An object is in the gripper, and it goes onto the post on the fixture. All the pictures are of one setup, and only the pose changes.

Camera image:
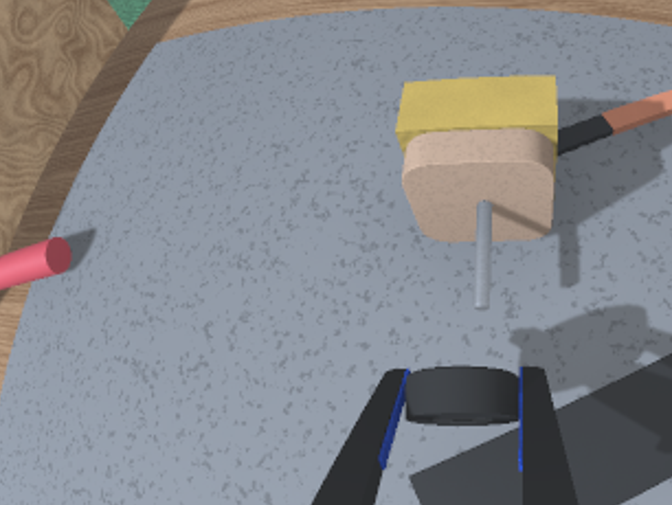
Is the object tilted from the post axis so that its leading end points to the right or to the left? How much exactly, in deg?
Left, 1°

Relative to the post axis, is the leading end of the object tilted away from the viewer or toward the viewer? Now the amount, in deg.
Toward, 1°

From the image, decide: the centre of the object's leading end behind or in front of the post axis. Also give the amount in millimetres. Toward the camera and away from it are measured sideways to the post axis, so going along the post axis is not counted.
In front, 8.0 mm

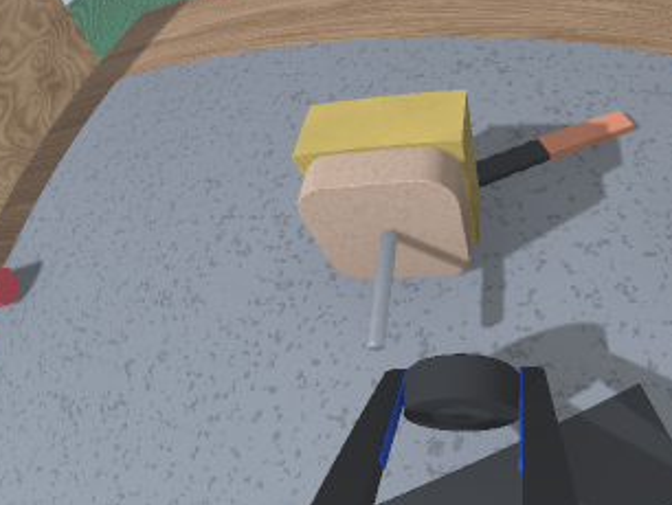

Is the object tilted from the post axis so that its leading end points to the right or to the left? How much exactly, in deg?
Left, 1°

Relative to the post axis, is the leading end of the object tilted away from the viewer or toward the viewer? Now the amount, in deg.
Away, 2°

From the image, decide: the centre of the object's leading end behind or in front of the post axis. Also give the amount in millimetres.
Behind, 4.0 mm

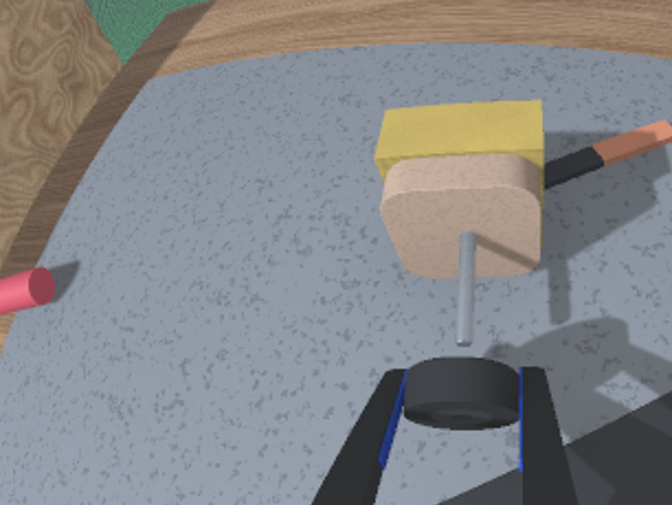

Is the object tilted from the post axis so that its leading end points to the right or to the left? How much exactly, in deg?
0°

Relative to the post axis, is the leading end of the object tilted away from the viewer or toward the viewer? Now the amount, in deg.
0°

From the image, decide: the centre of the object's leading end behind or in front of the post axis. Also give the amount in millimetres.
0.0 mm

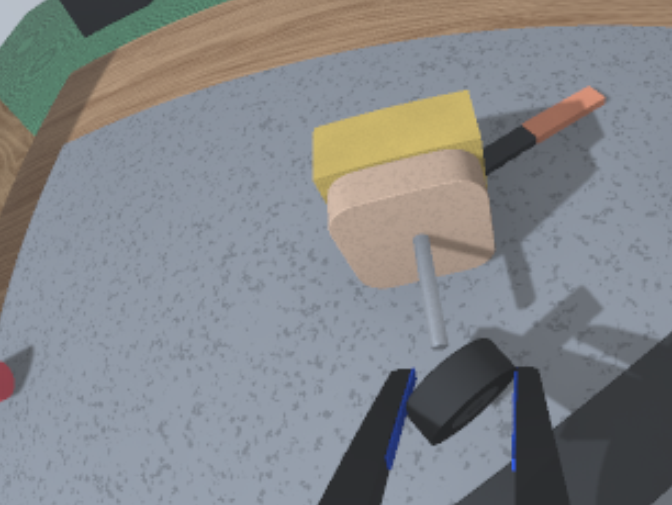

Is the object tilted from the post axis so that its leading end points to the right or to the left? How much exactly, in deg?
Left, 29°

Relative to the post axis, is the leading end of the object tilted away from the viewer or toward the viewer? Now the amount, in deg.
Toward, 2°

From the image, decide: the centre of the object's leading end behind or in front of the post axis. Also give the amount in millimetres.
Behind, 1.9 mm

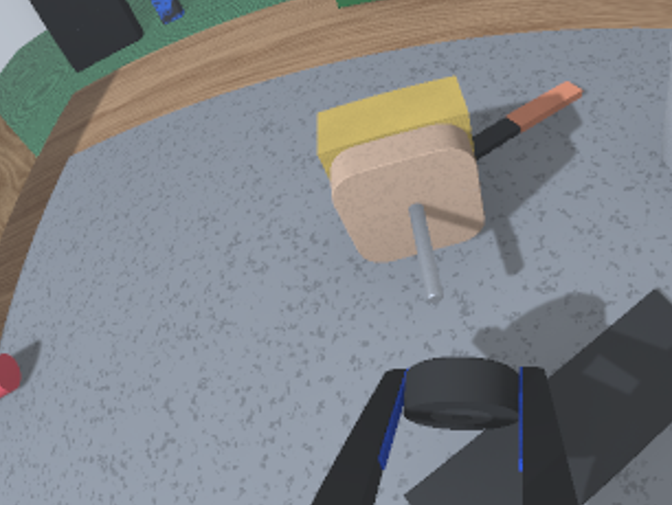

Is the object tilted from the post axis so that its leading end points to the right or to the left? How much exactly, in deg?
Right, 15°

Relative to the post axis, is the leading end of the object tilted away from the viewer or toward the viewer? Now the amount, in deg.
Toward, 2°

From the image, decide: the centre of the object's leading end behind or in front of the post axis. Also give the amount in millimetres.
In front, 1.5 mm

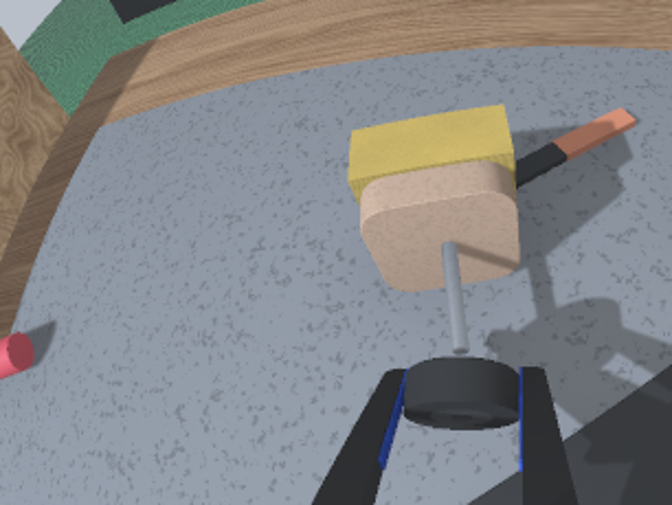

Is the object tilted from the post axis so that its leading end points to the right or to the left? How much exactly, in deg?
Right, 8°

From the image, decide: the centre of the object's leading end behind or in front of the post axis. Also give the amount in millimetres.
In front, 3.4 mm
